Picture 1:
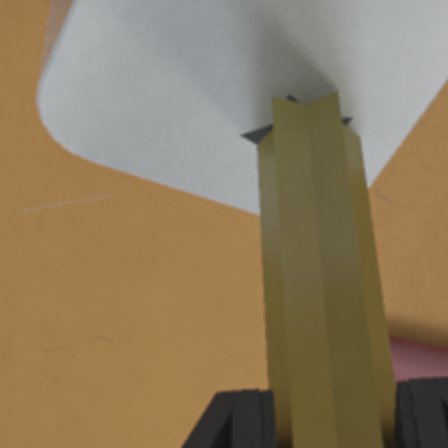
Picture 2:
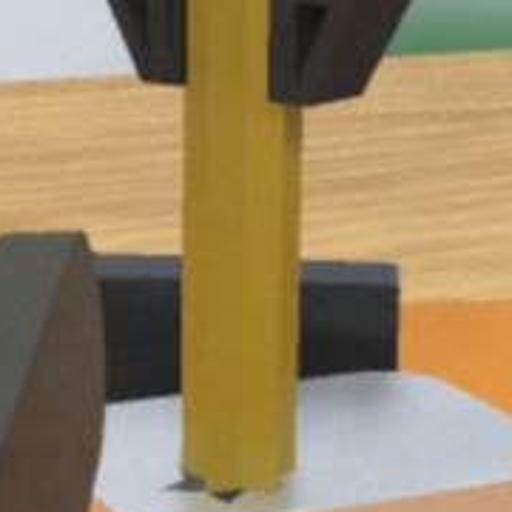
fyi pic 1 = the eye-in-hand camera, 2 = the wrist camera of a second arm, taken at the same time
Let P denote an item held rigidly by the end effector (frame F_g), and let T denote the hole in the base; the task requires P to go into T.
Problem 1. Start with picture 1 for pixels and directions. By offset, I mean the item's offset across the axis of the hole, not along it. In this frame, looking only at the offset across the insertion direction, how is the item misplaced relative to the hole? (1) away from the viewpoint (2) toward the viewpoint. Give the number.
2

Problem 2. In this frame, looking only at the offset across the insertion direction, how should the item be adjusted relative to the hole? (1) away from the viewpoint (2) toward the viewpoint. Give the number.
1

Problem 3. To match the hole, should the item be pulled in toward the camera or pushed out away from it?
Pushed out

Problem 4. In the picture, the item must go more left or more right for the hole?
More left

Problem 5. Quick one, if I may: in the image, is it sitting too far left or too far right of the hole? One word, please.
right
